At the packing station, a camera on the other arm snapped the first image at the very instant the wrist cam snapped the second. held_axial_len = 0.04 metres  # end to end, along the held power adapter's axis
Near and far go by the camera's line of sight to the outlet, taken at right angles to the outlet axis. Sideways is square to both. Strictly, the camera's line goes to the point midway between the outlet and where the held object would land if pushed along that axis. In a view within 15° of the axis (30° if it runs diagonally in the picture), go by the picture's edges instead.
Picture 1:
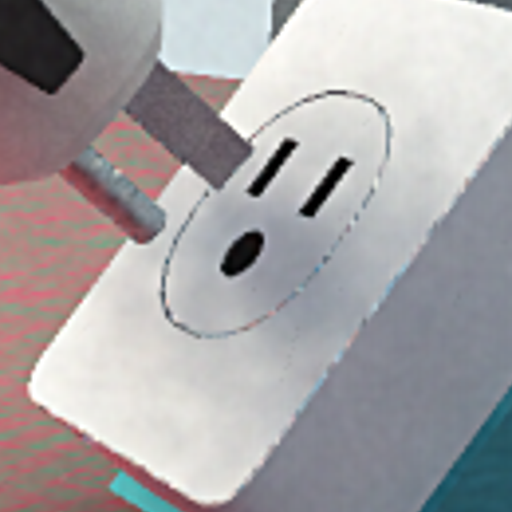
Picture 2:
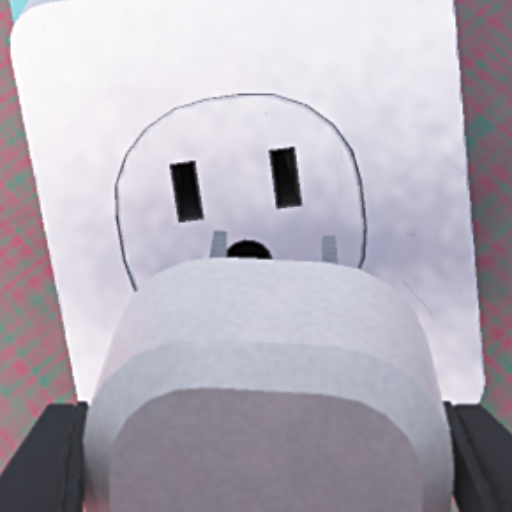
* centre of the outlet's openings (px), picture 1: (272, 212)
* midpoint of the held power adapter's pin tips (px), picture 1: (188, 191)
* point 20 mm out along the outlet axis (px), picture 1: (156, 111)
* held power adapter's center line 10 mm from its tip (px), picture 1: (127, 136)
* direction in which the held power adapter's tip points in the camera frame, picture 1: [0.72, 0.58, 0.39]
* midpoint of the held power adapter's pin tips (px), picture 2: (272, 296)
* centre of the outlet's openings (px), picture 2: (241, 221)
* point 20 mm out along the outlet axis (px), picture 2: (252, 293)
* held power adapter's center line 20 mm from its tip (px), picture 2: (268, 383)
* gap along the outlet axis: 0.0119 m
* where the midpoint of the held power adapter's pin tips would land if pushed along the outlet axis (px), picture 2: (264, 253)
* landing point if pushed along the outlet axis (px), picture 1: (257, 250)
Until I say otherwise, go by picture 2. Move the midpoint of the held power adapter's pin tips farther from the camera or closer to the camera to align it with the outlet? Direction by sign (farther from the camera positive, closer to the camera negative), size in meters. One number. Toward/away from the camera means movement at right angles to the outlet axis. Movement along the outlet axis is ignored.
-0.0049
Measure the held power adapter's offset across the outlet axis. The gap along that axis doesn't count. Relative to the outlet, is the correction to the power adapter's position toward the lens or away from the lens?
Toward the lens
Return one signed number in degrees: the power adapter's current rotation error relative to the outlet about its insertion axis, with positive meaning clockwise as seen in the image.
8.5
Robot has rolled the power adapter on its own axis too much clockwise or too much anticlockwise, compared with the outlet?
clockwise
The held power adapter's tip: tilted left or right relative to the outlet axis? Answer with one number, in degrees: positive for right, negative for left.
+6.1
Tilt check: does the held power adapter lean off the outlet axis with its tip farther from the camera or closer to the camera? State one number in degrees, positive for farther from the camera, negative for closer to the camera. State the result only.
+2.4
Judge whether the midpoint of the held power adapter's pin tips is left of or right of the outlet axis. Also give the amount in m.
0.0022 m right
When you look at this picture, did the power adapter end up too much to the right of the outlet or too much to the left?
right
